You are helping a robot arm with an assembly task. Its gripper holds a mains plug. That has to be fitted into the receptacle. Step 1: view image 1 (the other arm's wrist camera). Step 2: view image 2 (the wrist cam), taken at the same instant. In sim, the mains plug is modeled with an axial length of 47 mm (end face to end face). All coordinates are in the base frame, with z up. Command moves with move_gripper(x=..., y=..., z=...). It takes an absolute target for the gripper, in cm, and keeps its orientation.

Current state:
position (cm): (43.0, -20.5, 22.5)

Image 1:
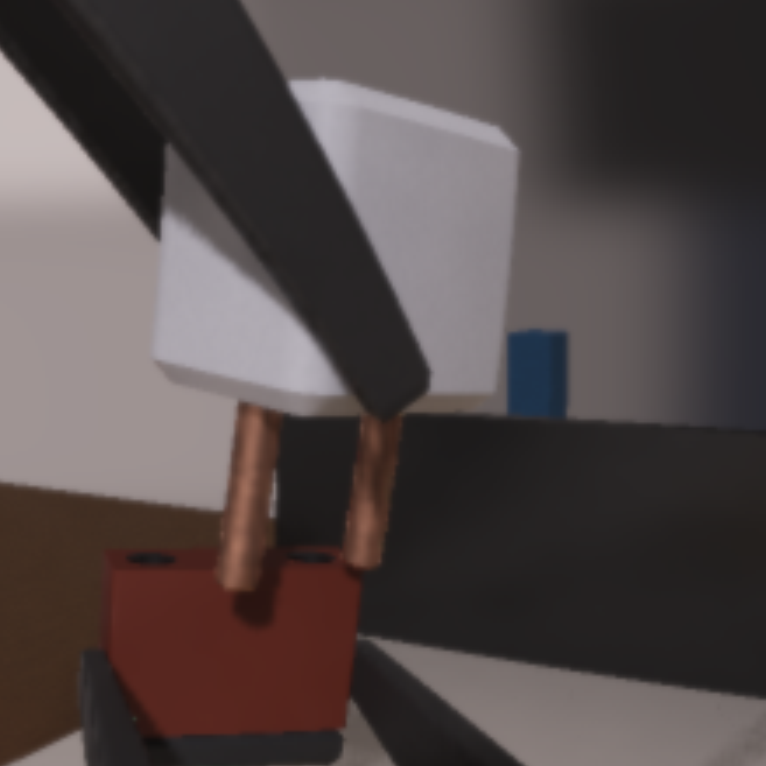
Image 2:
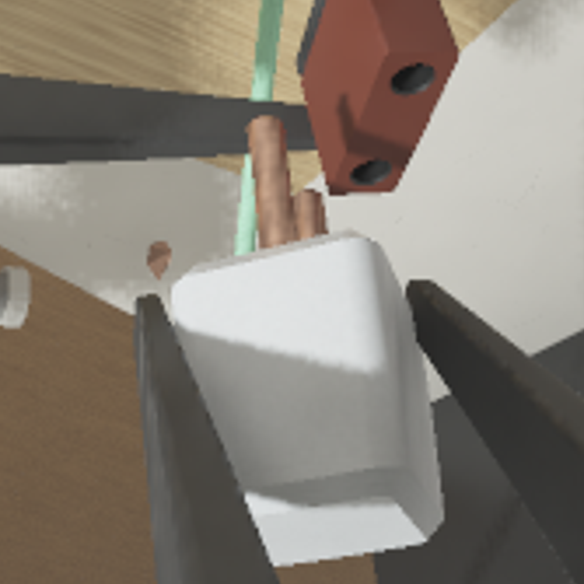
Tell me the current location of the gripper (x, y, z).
(43.0, -20.5, 22.5)
